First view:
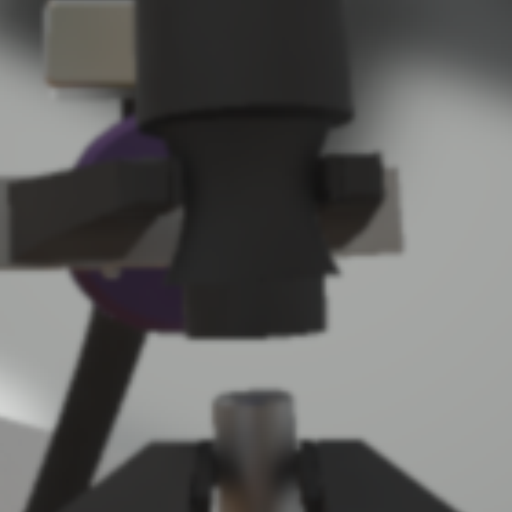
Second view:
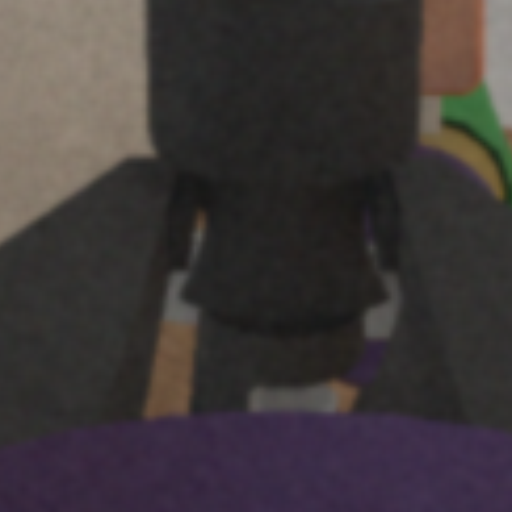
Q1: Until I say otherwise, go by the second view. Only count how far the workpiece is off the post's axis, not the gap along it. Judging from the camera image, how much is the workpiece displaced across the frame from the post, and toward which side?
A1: 1.4 mm toward the left
